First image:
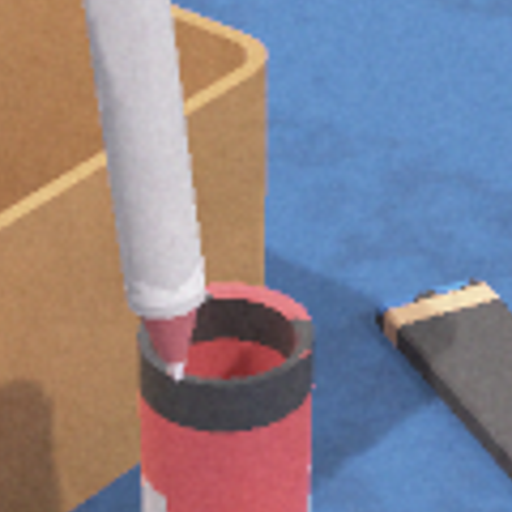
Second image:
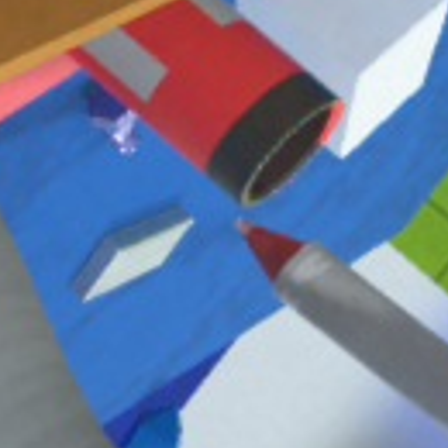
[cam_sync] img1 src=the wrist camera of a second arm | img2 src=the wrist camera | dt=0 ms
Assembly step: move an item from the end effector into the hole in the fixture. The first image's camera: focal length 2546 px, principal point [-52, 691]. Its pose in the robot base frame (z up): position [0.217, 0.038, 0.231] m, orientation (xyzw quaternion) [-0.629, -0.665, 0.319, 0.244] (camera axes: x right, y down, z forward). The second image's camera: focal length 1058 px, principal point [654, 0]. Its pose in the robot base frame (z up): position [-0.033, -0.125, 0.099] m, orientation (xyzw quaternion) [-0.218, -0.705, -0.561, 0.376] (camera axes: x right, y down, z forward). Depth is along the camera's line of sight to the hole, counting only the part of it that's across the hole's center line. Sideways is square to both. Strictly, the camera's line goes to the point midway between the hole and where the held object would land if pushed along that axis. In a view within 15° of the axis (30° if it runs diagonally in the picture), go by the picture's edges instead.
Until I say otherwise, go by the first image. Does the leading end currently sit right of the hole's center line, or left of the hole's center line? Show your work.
Leading end at [177, 378], hole at [225, 333]
Gap along the axis ≈ 2.0 mm
Pushed straight in, it lands at [177, 393]
Its miss has a component of 48.3 px left
Scale that way ≈ 8.8 px/mm
Offset = 48.3 / 8.8 = 5.5 mm
So: left
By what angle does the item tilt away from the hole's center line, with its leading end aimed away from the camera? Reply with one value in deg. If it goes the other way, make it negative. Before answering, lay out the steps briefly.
If it were straight, the item would be seen about 54° from end-on
It's seen about 58° from end-on
Its back end leans 58 - 54 = 4° away from the camera, so its leading end points toward the camera
So: -4
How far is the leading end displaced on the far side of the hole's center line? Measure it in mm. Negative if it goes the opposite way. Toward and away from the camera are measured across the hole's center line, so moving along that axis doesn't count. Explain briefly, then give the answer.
The first image: leading end at [177, 378], hole at [225, 333]
The second image: leading end at [237, 221], hole at [294, 153]
Let g be the gap along the axis, d the offset away from the first image's camera, and s the offset to the right in the first image
s ≈ -5.5 mm
In the first image it looks -4.9 mm out along the axis: 0.82 g + 0.57 d + 0.01 s = -4.9
In the second image it looks 11.7 mm across the axis (down is positive): -1.0 d - 0.05 s = 11.7
Solving: g = 2.0 mm, d = -11.4 mm
So: -11.4
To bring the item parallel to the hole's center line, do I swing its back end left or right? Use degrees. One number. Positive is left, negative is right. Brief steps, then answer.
Leading end at [177, 378]
30 mm back along its center line: [144, 137]
If it were straight, that would be at [173, 144]
The difference has a component of 28.3 px left
At about 9.6 px/mm, that's 28.3 / 9.6 = 2.9 mm
Its back end leans asin(2.9 / 30) = 6° that way, so its leading end points right
So: -6
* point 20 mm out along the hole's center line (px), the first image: [224, 183]
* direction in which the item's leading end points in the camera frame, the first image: [0.17, 0.77, 0.62]
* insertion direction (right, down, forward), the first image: [0.08, 0.73, 0.68]
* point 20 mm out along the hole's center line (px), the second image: [397, 241]
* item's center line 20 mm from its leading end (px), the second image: [348, 309]
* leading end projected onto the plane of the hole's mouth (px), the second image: [226, 212]
